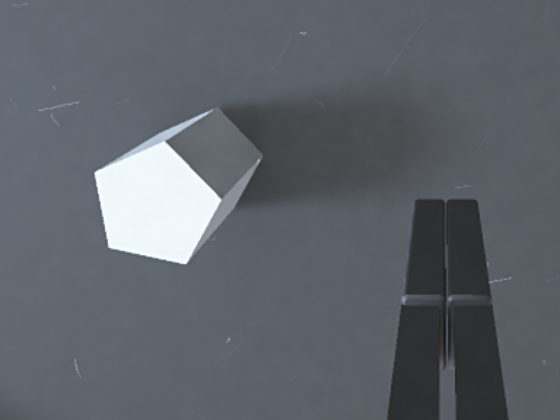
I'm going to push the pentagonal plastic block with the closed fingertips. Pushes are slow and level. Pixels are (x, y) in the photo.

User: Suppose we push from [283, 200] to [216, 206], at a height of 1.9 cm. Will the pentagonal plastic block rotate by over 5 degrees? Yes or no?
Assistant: Yes
